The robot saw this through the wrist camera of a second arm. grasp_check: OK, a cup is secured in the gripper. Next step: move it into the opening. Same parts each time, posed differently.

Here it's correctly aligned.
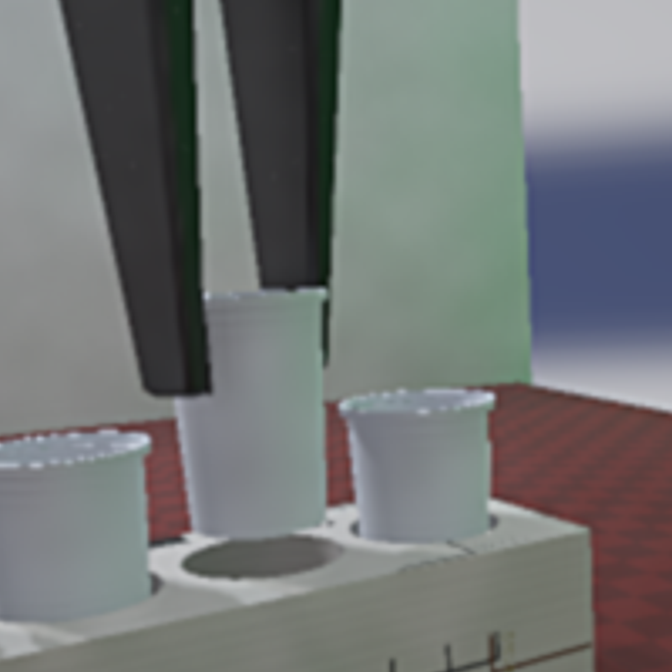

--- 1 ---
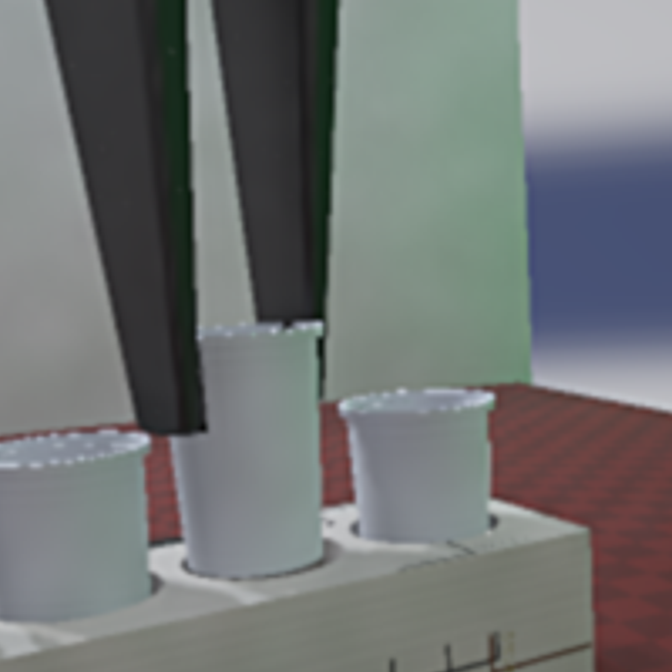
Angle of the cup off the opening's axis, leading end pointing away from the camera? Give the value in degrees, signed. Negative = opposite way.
0
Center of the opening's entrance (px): [263, 555]
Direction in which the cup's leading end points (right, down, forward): [0.06, 0.98, 0.17]
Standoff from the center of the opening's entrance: 0 mm

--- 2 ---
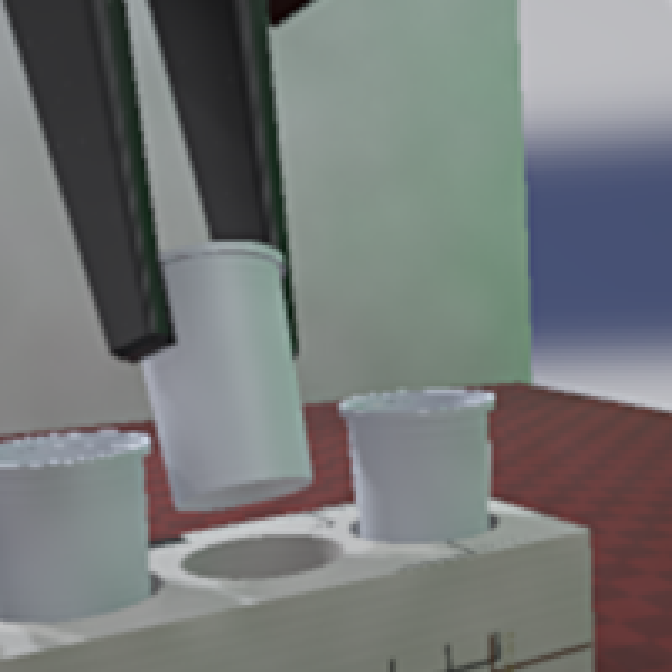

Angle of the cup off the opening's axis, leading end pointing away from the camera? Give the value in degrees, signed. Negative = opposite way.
-21
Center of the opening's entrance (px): [263, 555]
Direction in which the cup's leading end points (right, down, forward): [0.22, 0.96, -0.17]
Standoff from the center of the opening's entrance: 15 mm

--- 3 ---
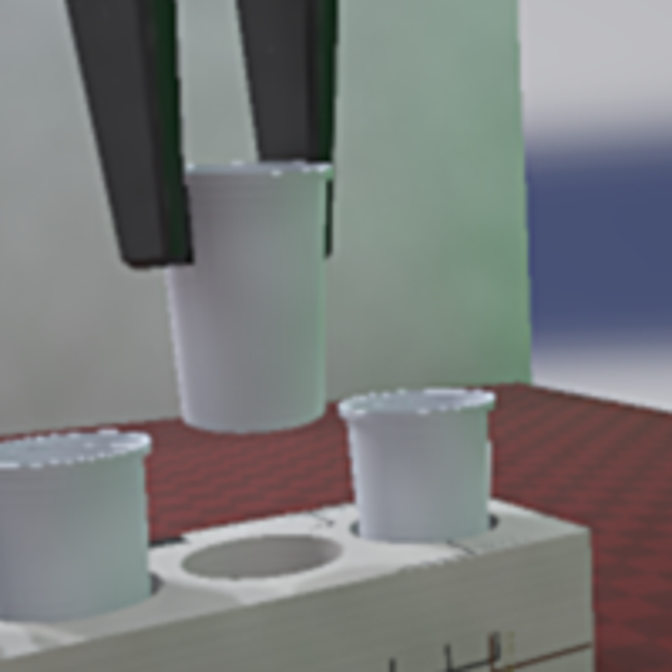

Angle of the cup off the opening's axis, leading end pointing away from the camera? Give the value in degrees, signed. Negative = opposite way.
8
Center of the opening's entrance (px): [263, 555]
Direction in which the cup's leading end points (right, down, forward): [0.01, 0.95, 0.31]
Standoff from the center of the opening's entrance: 32 mm

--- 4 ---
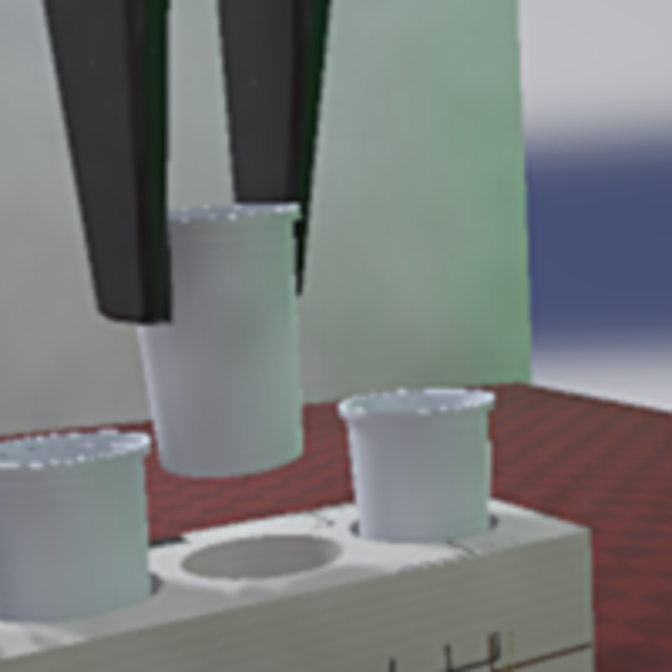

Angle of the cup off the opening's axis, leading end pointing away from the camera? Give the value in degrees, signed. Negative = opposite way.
6
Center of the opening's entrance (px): [263, 555]
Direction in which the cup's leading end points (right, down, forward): [0.06, 0.96, 0.28]
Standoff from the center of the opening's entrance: 24 mm

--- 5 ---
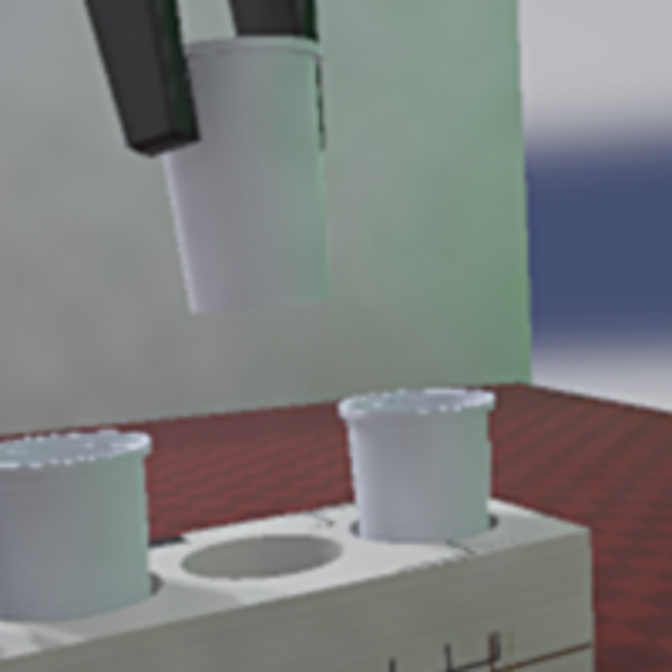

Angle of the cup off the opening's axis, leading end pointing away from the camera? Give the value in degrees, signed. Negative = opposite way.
1
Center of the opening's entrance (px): [263, 555]
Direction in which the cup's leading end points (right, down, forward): [0.10, 0.98, 0.20]
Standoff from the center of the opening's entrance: 53 mm

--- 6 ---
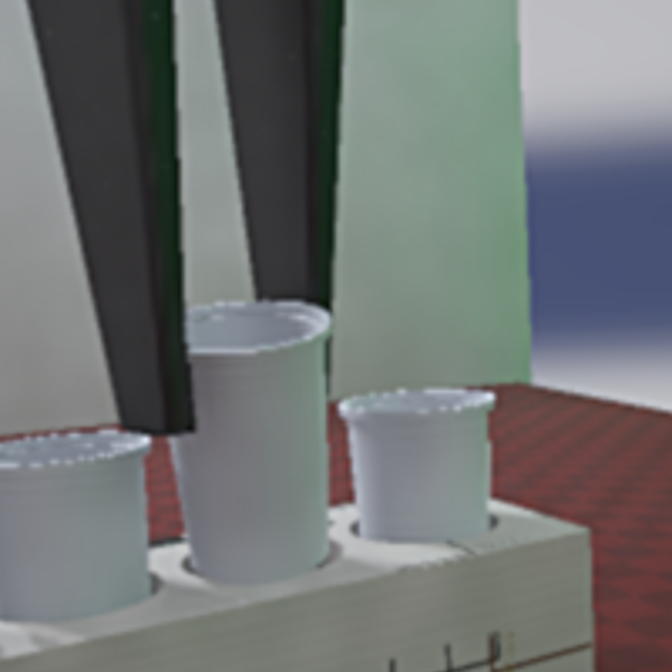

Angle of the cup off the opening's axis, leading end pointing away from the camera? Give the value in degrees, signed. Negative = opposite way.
12
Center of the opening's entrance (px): [263, 555]
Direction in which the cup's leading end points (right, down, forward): [0.04, 0.92, 0.38]
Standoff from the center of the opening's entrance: 3 mm

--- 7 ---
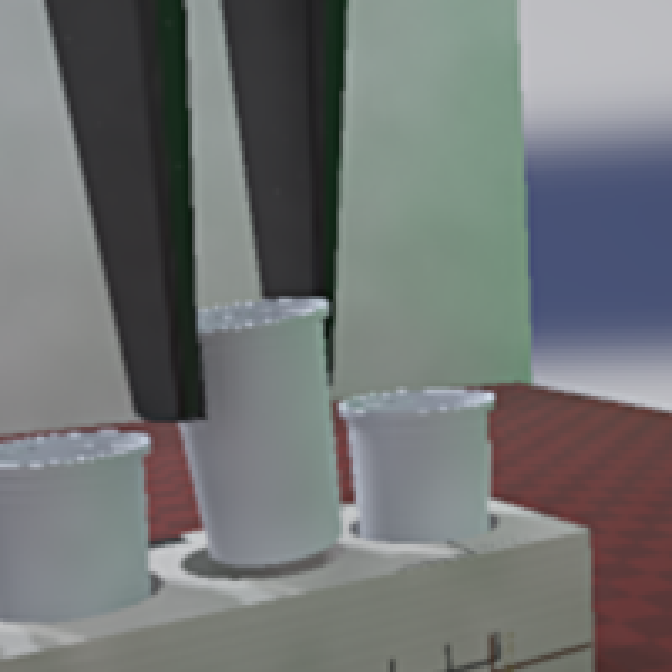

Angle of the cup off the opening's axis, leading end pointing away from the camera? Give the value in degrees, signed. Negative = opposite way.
5
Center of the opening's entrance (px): [263, 555]
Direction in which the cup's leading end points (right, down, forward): [0.12, 0.96, 0.27]
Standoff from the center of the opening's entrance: 4 mm
